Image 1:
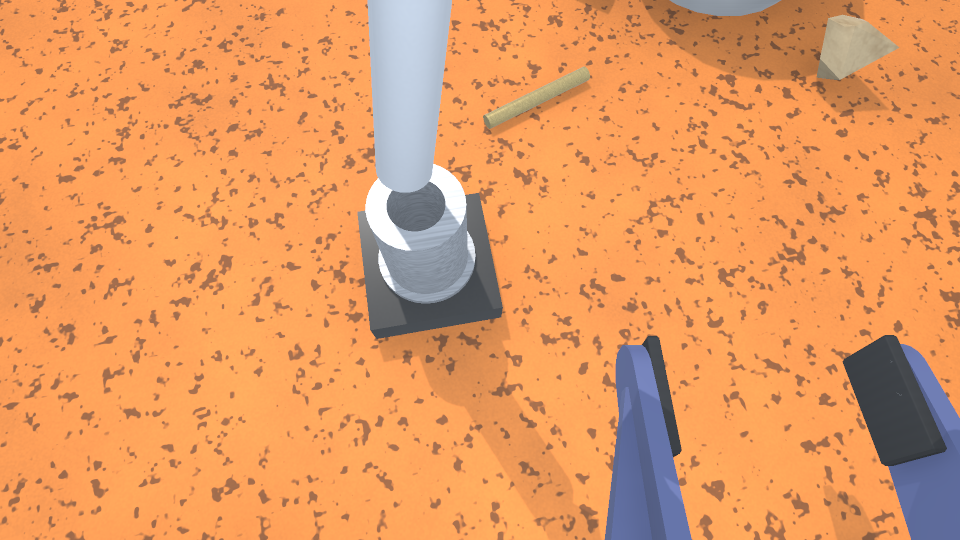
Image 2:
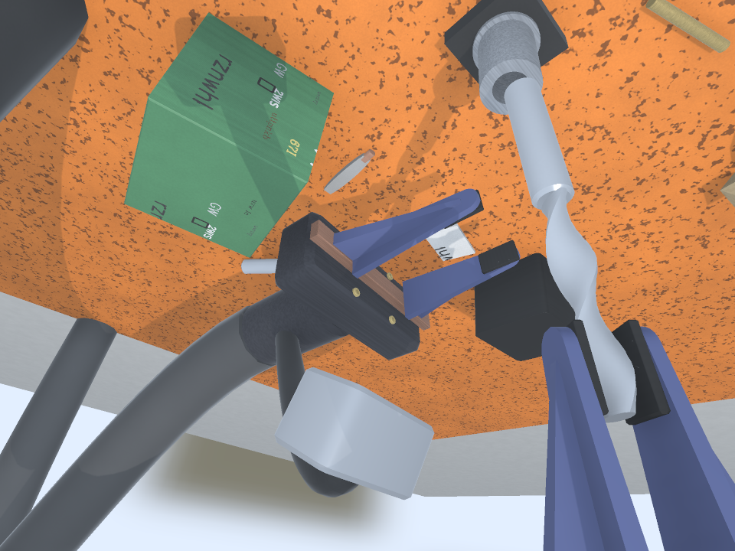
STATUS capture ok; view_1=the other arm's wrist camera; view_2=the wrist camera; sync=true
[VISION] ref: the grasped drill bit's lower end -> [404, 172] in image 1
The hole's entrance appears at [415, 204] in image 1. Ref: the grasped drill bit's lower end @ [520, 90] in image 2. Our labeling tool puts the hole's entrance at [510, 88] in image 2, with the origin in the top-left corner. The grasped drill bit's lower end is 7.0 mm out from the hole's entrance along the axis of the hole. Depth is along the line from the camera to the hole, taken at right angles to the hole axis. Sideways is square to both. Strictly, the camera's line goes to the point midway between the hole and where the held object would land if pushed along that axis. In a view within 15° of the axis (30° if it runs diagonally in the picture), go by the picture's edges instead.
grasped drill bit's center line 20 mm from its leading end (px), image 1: [406, 104]
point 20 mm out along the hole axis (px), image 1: [404, 152]
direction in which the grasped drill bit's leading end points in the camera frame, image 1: [-0.14, 0.42, 0.90]
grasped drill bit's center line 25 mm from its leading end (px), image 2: [536, 141]
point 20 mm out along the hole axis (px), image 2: [514, 122]
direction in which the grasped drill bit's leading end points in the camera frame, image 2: [-0.01, -0.86, 0.51]
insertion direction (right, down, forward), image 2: [0.12, -0.81, 0.57]
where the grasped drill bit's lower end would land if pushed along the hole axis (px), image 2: [519, 78]
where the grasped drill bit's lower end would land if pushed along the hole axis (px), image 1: [408, 189]

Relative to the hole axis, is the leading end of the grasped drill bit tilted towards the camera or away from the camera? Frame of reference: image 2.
towards

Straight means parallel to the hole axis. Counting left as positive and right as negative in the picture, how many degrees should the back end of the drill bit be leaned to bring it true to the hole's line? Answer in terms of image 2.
5°

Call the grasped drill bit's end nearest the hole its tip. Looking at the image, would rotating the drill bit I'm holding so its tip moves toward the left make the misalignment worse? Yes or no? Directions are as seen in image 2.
Yes

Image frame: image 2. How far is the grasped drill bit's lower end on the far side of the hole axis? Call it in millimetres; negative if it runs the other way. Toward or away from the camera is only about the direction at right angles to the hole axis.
-2.8

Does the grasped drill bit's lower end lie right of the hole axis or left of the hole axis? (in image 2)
right
